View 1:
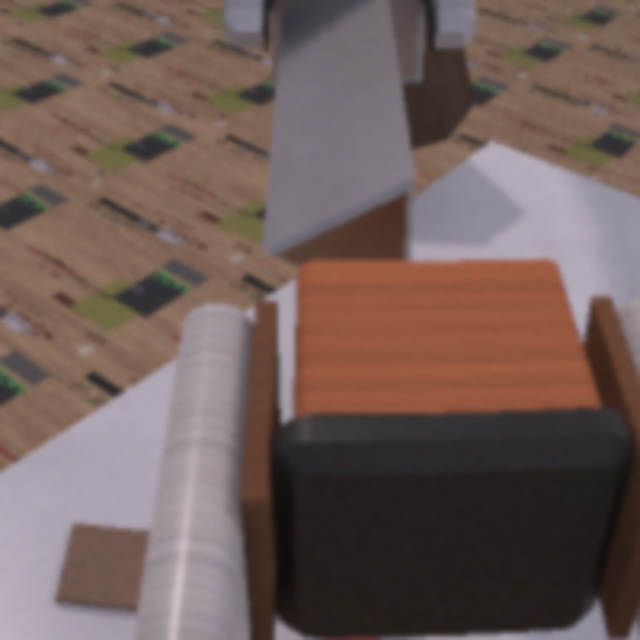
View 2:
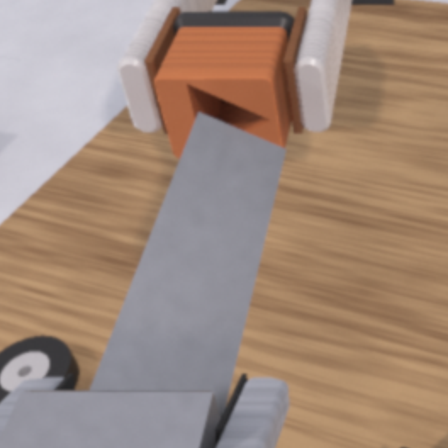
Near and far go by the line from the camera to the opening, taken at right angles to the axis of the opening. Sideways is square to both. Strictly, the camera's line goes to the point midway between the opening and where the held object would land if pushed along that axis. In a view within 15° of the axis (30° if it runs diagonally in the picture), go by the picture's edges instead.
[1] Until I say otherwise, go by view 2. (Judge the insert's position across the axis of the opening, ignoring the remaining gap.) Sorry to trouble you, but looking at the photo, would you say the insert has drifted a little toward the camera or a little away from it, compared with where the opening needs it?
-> toward
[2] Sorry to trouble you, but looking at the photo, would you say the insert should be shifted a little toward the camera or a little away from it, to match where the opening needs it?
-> away
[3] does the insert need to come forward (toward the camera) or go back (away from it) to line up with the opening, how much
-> back, 4.5 mm
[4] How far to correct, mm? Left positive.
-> 4.2 mm
